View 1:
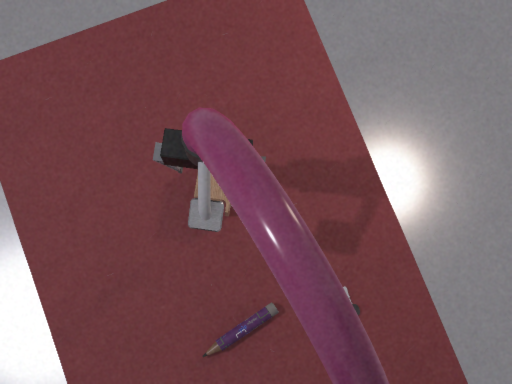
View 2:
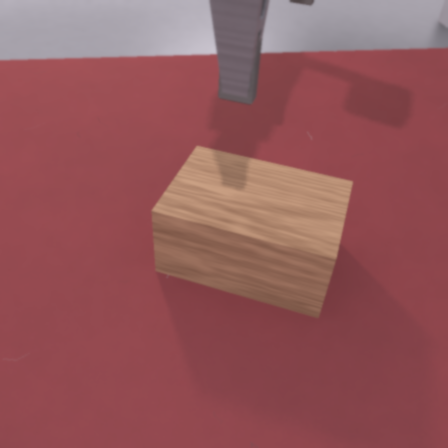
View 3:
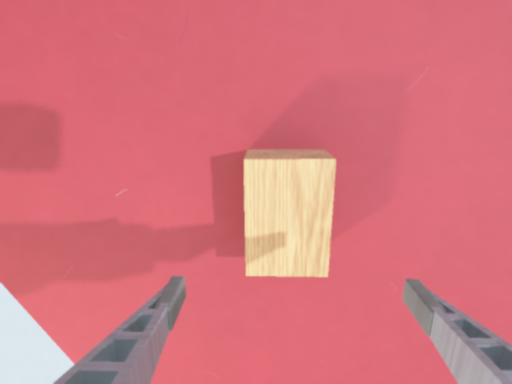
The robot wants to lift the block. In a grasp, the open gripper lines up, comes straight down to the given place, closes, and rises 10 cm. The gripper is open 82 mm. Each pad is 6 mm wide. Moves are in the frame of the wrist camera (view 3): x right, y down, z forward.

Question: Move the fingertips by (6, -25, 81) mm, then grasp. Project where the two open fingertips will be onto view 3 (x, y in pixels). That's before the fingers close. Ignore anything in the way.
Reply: (223, 209) and (349, 210)

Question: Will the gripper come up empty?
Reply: No.
